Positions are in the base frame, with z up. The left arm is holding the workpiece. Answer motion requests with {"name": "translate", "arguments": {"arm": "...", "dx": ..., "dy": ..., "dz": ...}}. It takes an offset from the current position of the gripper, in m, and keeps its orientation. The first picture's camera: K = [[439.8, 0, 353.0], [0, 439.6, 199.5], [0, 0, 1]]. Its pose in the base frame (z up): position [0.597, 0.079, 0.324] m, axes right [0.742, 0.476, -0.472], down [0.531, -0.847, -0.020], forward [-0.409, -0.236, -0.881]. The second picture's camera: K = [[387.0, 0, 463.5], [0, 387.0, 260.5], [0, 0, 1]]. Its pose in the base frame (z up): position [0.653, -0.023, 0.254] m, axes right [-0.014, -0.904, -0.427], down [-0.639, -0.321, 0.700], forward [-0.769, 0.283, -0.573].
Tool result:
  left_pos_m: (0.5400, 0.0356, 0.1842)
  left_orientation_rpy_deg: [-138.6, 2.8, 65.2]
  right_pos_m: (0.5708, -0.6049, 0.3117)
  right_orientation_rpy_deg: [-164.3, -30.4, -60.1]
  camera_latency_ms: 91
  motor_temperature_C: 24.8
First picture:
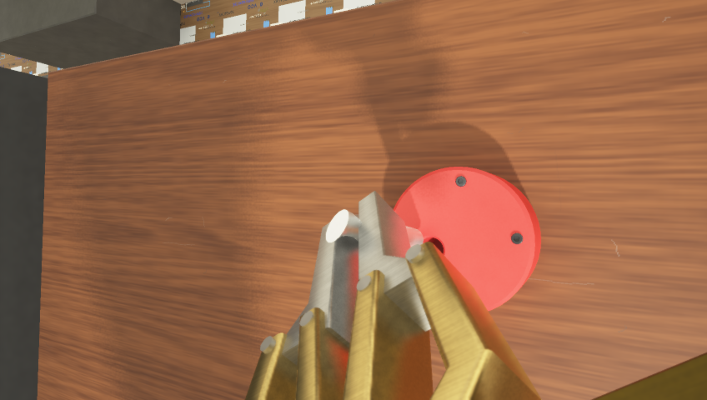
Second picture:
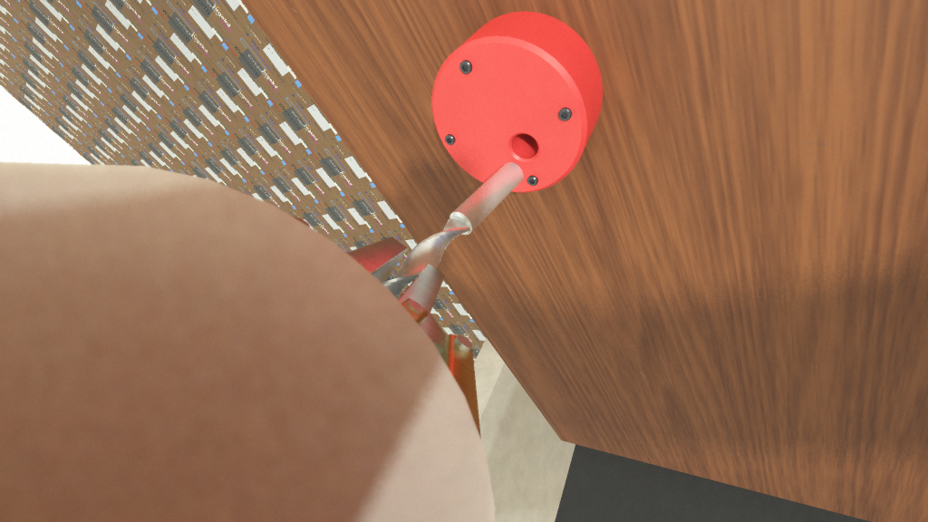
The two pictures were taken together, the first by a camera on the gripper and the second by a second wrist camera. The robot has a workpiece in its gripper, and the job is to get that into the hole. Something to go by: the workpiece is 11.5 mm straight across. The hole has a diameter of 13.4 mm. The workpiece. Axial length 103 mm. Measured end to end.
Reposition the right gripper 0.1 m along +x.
{"name": "translate", "arguments": {"arm": "right", "dx": 0.1000, "dy": 0.0000, "dz": 0.0000}}
